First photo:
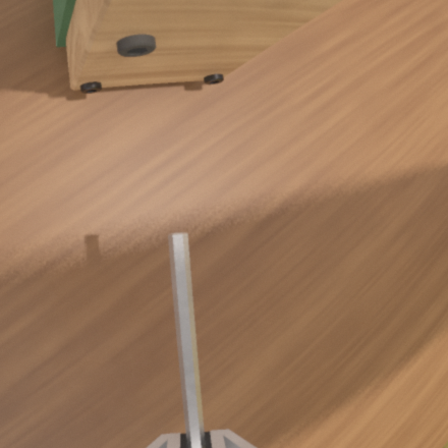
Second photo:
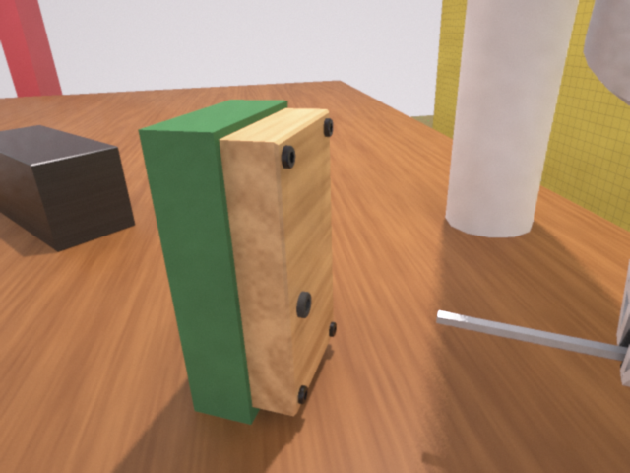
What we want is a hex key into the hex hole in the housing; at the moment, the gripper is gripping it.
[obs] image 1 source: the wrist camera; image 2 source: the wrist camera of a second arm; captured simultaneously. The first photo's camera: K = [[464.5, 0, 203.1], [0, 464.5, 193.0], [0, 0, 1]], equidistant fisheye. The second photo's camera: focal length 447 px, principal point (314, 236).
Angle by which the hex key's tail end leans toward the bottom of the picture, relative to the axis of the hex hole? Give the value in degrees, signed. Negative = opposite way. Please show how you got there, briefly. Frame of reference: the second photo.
Tip at (437, 317)
30 mm back along its center line: (541, 337)
If it were straight, that would be at (540, 332)
The difference has a component of 5.5 px toward the bottom of the picture
At about 3.42 px/mm, that's 5.5 / 3.42 = 1.6 mm
Its tail end leans asin(1.6 / 30) = 3° that way, so its tip points toward the top of the picture
Answer: 3

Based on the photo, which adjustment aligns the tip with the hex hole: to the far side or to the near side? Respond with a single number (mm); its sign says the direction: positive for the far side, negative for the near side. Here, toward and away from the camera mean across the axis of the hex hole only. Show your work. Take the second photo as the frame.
The second photo: tip at (437, 317), hex hole at (307, 305)
The first photo: tip at (177, 233), hex hole at (137, 51)
Let g be the gap along the axis, d the offset away from the second photo's camera, and s the offset downward in the second photo
s ≈ -2.5 mm
In the second photo it looks 41.2 mm out along the axis: 0.96 g + 0.29 d = 41.2
In the first photo it looks 3.2 mm across the axis (right is positive): 0.63 d - 0.78 s = 3.2
Solving: g = 42.3 mm, d = 2.0 mm
Answer: -2.0

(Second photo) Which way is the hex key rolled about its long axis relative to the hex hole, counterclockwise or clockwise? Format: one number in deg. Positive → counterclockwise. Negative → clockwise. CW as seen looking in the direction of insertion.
19

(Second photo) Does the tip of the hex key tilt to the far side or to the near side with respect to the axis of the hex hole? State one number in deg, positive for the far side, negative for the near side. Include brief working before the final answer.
If it were straight, the hex key would be seen about 89° from end-on
It's seen about 86° from end-on
Its tail end leans 89 - 86 = 3° to the near side, so its tip points to the far side
Answer: 3

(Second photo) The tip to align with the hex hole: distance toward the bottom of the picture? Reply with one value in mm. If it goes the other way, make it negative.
2.5
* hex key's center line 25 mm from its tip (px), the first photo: (186, 340)
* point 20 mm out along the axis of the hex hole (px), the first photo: (148, 135)
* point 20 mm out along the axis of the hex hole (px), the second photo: (365, 314)
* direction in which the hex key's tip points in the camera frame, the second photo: [-0.93, -0.14, 0.35]
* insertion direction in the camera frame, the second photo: [-0.95, -0.10, 0.29]
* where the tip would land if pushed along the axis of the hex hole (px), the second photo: (310, 298)
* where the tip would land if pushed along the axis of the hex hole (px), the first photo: (150, 49)

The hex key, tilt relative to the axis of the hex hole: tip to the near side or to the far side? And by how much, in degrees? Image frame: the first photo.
1 degree to the far side
